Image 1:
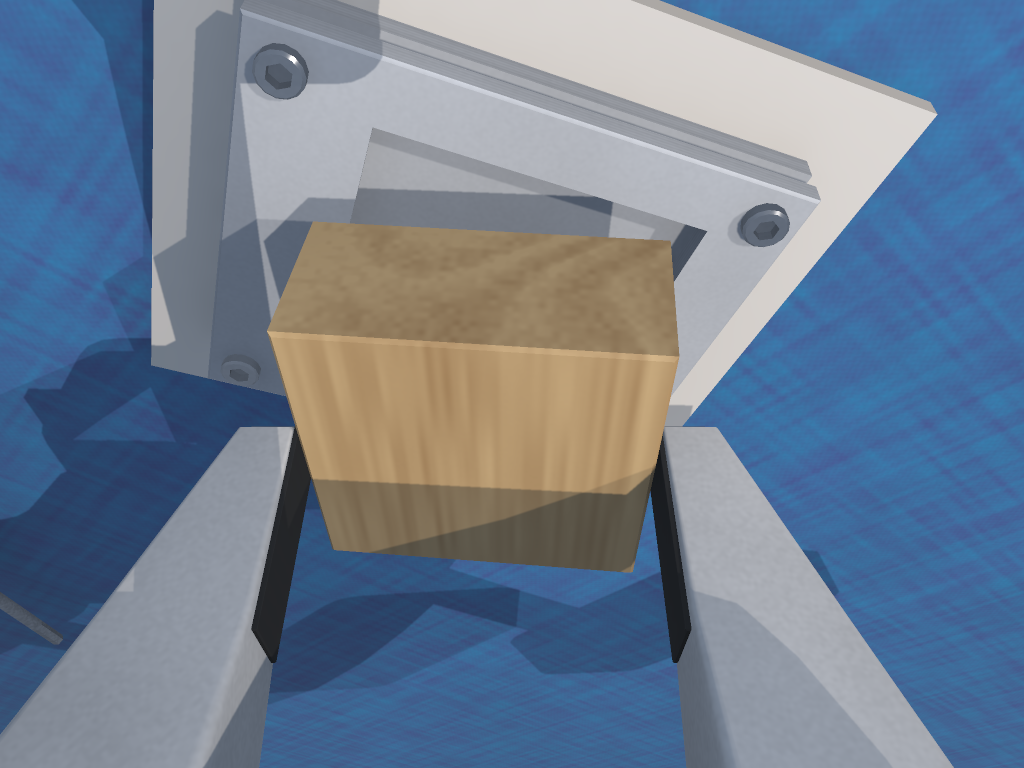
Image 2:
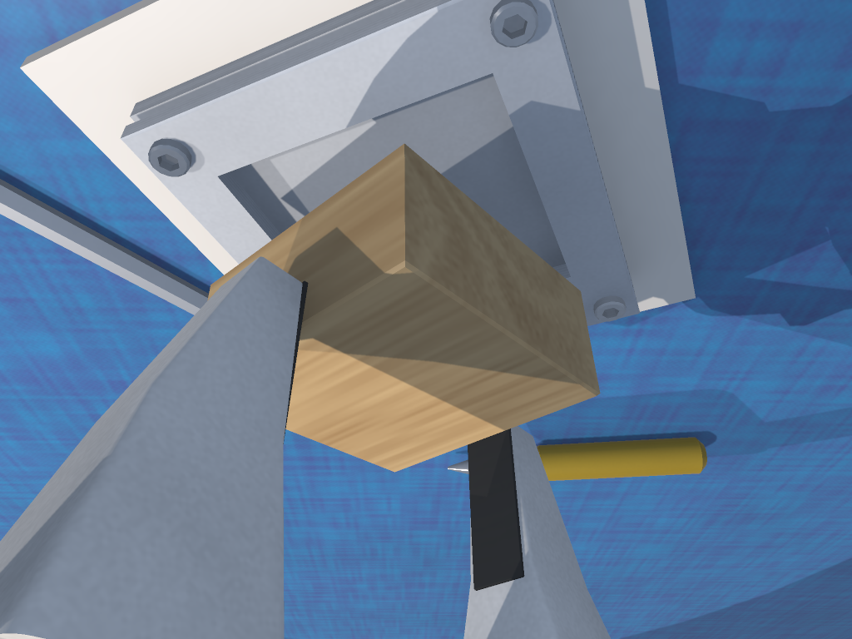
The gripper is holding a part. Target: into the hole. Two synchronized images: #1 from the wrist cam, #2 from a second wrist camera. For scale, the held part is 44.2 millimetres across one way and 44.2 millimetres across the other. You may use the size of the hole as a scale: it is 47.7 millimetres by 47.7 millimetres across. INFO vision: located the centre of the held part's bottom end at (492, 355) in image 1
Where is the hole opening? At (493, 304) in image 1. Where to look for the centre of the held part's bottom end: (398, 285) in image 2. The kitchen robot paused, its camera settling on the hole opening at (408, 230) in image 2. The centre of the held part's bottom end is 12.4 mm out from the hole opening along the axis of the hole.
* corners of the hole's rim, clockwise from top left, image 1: (372, 127), (707, 231), (577, 427), (316, 364)
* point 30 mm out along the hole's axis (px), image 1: (483, 462)
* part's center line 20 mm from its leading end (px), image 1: (476, 466)
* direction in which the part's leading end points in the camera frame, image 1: [0.09, -0.73, 0.68]
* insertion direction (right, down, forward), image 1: [0.03, -0.75, 0.66]
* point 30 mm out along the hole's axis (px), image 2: (407, 369)
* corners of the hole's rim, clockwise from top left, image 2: (217, 176), (492, 73), (570, 276), (352, 335)
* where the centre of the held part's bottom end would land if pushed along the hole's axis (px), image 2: (399, 234)
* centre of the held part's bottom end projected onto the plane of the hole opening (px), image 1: (496, 296)

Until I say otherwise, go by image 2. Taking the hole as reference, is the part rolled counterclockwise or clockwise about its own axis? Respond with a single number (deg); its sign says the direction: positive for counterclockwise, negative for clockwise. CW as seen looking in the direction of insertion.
19

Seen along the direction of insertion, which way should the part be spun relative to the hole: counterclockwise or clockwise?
It should be spun clockwise.

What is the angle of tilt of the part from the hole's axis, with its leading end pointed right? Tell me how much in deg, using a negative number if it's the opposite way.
-1

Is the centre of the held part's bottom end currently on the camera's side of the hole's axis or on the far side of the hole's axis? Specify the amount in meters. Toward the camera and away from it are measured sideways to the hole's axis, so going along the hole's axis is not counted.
far side, 0.0008 m

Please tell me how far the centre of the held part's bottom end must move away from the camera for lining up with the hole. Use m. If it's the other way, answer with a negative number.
-0.0008

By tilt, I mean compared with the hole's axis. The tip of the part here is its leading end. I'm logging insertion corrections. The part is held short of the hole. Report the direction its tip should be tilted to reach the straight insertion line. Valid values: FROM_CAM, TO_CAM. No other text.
FROM_CAM

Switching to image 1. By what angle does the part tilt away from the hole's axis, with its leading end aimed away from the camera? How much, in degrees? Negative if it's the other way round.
2

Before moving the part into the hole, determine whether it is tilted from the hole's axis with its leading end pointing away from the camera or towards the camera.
away
